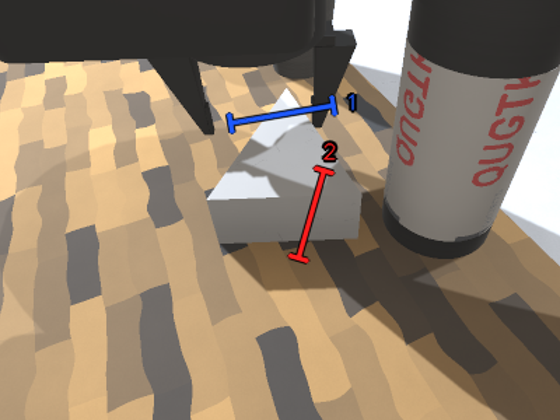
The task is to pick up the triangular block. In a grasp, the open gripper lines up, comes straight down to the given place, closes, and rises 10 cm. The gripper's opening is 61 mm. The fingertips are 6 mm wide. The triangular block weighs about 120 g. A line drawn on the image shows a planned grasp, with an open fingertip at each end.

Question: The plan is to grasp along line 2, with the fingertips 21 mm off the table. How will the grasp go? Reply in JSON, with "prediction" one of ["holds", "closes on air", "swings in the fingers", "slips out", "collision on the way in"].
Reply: {"prediction": "collision on the way in"}
